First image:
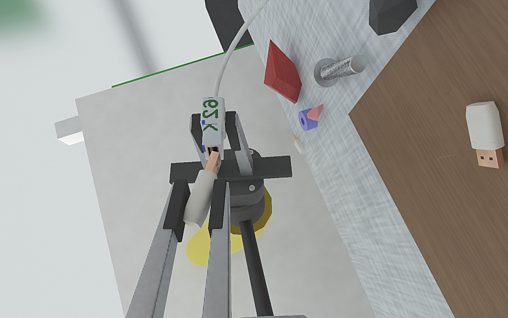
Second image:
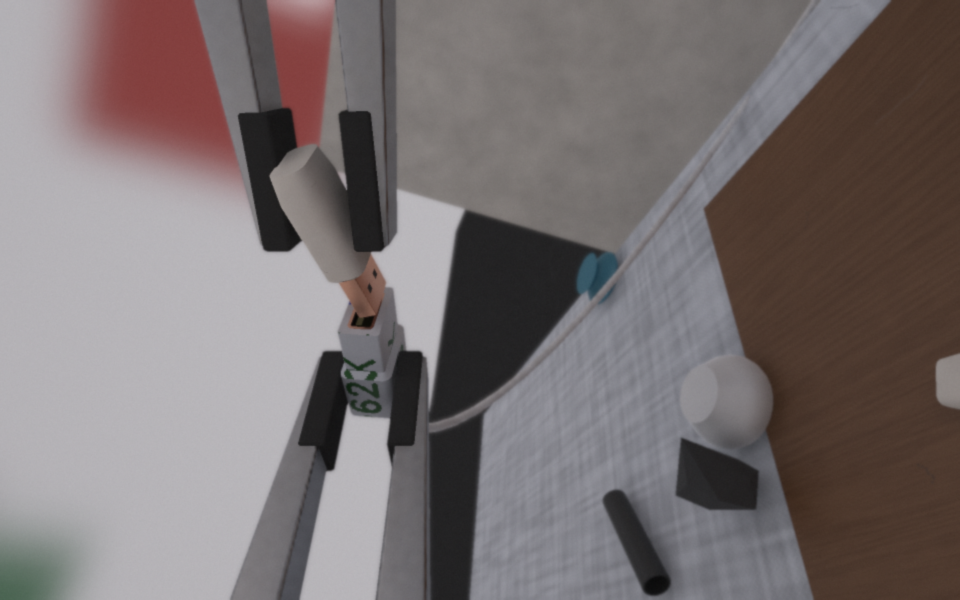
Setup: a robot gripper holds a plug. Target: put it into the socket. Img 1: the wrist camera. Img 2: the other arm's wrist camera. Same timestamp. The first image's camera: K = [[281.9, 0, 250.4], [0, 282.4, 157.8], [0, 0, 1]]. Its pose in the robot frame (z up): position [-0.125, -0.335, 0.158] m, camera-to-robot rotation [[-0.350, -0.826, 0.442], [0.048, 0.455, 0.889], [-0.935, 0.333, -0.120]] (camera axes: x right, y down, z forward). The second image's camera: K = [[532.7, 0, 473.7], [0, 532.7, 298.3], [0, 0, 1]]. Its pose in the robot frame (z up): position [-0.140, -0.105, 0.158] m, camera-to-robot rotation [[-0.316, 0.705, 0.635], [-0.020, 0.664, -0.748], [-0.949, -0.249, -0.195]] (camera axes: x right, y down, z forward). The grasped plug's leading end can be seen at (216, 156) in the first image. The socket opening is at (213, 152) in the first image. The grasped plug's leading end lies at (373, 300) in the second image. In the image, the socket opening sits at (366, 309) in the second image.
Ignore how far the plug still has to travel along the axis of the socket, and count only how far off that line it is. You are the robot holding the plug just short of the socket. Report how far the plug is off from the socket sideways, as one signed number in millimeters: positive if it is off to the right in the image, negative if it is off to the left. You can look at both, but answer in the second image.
+2 mm
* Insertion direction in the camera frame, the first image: [-0.04, -0.89, 0.46]
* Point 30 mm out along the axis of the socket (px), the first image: (212, 205)
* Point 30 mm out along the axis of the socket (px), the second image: (347, 203)
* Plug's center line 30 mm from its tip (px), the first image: (197, 208)
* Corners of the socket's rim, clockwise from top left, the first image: (207, 147), (216, 146), (218, 157), (209, 158)
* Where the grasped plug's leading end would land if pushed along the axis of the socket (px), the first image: (216, 152)
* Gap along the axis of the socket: 3 mm

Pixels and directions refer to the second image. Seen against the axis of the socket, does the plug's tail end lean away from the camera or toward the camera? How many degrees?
Away, 6 degrees

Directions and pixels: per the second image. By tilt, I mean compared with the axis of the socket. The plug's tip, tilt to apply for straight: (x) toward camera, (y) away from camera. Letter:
y
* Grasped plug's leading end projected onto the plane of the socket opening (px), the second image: (375, 308)
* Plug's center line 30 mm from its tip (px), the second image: (314, 195)
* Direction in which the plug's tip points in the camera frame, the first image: [0.26, -0.86, 0.44]

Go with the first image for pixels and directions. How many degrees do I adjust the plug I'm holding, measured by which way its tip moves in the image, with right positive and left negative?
-17°
